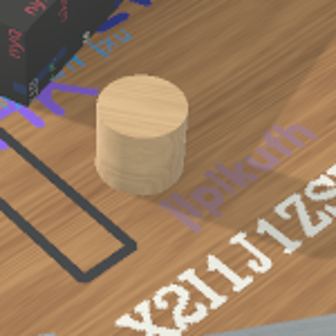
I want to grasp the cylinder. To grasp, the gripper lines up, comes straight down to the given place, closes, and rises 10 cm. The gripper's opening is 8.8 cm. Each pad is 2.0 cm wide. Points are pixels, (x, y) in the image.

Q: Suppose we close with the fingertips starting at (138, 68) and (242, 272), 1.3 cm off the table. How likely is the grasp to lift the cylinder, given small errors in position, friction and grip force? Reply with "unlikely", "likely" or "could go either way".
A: likely
